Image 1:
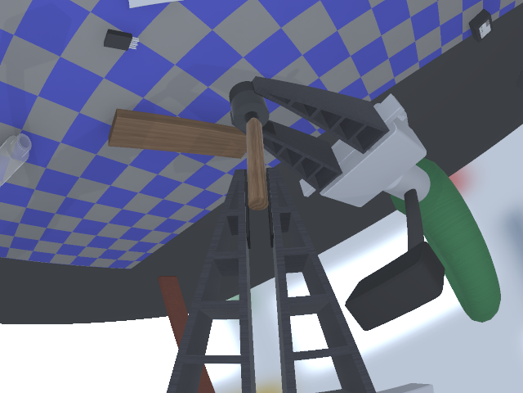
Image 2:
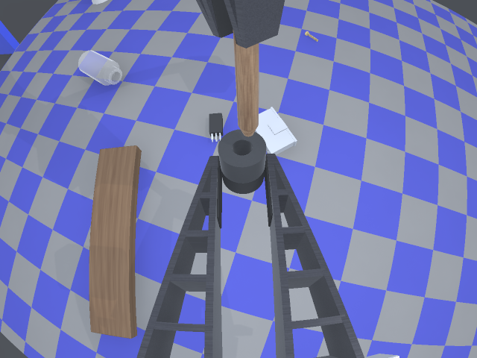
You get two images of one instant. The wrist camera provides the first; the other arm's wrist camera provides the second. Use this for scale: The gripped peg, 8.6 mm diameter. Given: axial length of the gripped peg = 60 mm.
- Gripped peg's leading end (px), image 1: (253, 120)
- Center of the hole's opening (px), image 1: (251, 117)
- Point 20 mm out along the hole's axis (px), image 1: (257, 140)
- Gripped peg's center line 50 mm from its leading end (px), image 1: (257, 185)
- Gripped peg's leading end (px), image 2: (248, 133)
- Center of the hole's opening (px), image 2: (242, 147)
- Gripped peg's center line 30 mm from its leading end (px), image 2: (247, 69)
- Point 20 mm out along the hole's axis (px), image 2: (240, 115)
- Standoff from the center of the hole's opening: 7.1 mm
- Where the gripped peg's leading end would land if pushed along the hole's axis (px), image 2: (248, 143)
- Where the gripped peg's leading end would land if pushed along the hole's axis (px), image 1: (251, 113)

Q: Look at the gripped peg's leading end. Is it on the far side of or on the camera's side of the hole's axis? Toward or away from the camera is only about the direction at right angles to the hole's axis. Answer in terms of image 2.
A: Far side

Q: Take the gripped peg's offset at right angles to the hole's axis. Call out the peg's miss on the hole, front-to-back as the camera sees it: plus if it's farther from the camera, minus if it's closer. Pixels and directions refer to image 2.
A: +1.7 mm

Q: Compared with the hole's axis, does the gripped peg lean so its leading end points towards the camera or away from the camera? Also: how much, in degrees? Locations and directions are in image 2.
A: Towards, 9°

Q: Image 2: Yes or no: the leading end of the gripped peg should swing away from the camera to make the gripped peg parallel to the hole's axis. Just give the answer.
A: Yes
